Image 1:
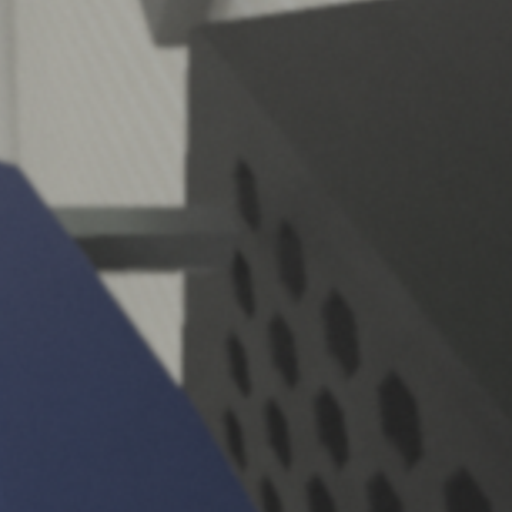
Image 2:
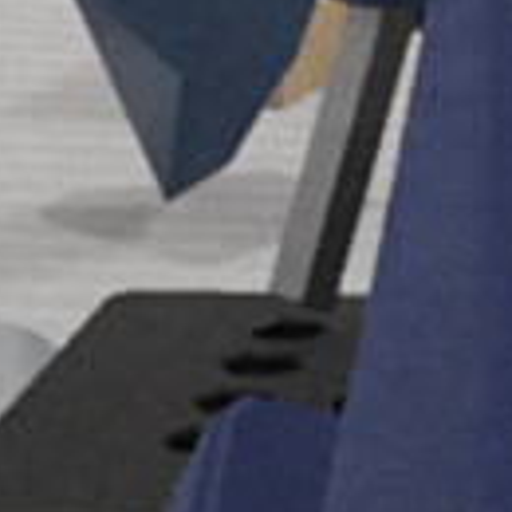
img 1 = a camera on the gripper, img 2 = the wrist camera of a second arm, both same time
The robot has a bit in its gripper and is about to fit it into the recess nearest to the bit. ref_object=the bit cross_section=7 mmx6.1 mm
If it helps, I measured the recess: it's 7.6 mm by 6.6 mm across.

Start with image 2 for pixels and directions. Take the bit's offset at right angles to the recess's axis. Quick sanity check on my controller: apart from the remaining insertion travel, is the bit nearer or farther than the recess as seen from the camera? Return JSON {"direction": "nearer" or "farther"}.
{"direction": "nearer"}

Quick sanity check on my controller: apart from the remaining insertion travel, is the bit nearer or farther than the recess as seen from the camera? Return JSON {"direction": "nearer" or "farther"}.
{"direction": "nearer"}

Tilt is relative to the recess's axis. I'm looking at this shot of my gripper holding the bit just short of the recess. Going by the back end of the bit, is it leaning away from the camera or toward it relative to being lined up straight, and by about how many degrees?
Away from the camera, 15°

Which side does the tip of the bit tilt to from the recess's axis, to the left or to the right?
left

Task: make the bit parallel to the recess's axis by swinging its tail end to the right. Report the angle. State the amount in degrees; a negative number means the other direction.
-18

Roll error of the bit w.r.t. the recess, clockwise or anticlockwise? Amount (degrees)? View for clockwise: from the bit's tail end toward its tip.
clockwise, 20°
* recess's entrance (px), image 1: (245, 197)
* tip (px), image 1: (219, 238)
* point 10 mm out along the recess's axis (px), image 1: (145, 214)
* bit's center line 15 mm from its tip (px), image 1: (90, 241)
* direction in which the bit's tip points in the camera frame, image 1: [0.89, -0.04, 0.45]
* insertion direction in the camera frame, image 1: [0.98, -0.16, 0.08]
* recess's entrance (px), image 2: (289, 328)
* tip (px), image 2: (299, 305)
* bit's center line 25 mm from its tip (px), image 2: (378, 25)
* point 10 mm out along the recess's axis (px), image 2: (285, 217)
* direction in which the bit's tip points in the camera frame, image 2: [-0.27, 0.96, 0.05]
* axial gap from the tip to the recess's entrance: 3 mm
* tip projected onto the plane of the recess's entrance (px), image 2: (300, 339)
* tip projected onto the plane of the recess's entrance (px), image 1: (249, 233)

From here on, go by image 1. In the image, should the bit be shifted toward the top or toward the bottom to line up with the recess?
Toward the top
